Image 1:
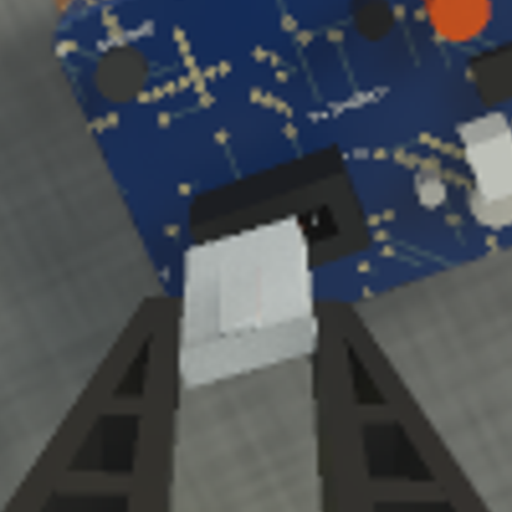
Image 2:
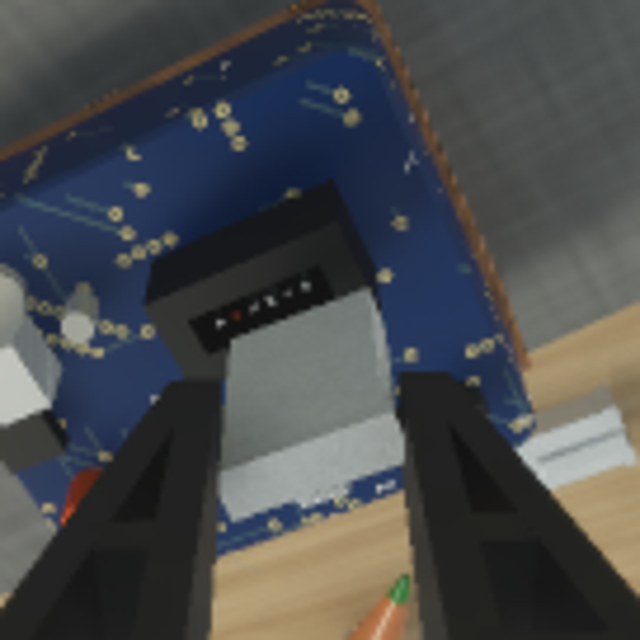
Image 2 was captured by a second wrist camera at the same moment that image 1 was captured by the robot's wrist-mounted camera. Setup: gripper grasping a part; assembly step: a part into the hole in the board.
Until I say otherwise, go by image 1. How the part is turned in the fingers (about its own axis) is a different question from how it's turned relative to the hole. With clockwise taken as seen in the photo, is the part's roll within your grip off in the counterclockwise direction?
Yes

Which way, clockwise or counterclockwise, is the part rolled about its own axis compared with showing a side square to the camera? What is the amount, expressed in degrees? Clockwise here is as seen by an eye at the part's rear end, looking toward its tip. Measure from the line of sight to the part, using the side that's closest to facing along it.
18° counterclockwise

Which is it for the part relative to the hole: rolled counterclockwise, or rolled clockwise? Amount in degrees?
3° clockwise

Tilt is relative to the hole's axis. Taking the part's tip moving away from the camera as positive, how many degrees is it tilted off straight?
-3°

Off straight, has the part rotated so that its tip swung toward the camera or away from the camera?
Toward the camera

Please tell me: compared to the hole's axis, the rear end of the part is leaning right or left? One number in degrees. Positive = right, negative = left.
0

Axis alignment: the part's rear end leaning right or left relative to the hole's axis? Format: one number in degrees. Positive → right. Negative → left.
0

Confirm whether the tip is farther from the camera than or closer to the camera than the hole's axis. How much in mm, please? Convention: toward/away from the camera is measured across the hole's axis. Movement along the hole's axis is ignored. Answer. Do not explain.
1 mm closer
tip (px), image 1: [247, 246]
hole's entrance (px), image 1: [280, 237]
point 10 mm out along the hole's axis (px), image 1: [283, 268]
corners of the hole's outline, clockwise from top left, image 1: [222, 241], [327, 203], [339, 234], [235, 271]
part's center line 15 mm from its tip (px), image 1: [247, 302]
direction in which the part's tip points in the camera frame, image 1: [-0.01, -0.43, 0.90]
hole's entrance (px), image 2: [262, 311]
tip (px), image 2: [306, 331]
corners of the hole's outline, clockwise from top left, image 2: [187, 320], [319, 264], [338, 301], [207, 356]
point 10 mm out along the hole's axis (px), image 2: [260, 358]
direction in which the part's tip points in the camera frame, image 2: [0.05, -0.49, 0.87]
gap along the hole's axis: 4 mm
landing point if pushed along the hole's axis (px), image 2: [306, 312]
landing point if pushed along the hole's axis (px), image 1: [246, 234]

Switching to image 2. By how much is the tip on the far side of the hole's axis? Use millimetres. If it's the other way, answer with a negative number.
0
